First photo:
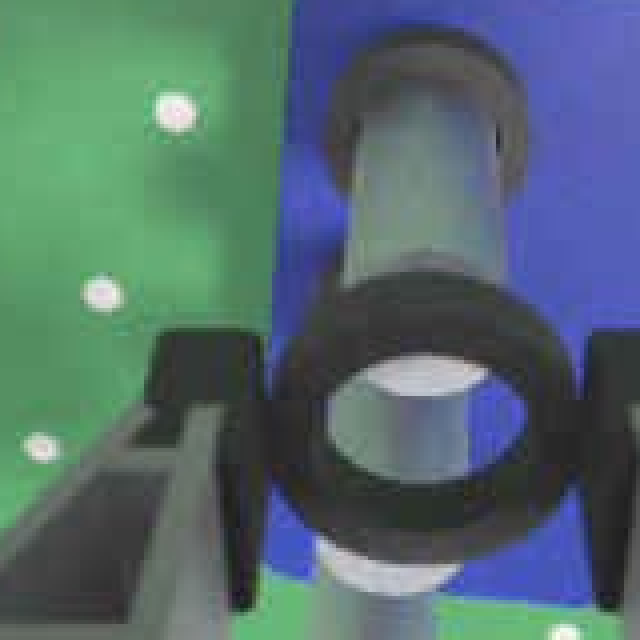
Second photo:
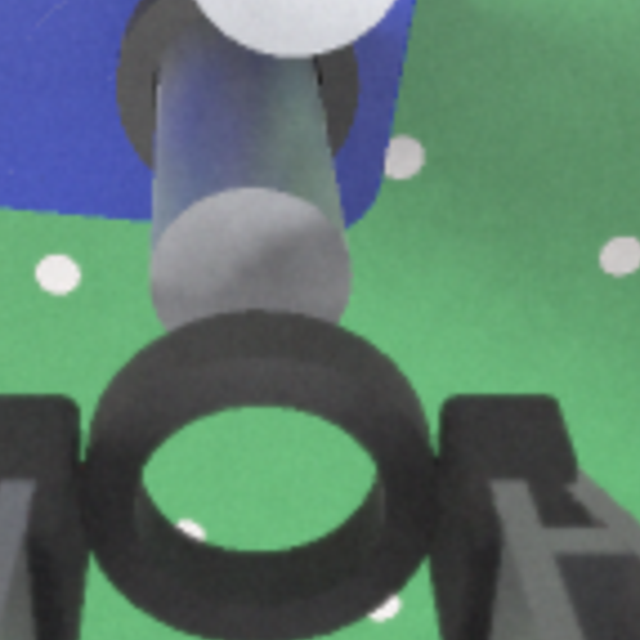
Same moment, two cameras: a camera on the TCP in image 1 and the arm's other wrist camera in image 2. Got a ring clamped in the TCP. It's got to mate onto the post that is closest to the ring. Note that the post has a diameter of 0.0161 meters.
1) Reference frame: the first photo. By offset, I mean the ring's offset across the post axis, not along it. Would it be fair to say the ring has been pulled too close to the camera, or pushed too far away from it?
pulled

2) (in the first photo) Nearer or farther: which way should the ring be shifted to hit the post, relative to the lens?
Farther
